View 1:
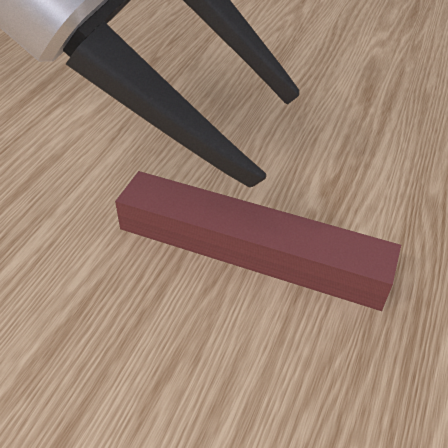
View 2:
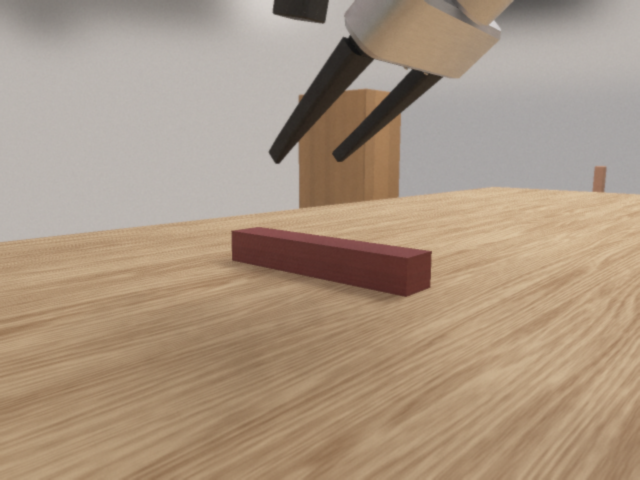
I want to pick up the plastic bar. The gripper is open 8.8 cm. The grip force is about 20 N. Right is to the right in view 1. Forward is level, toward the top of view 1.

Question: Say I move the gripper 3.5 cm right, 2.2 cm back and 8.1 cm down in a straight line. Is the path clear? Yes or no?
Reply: Yes
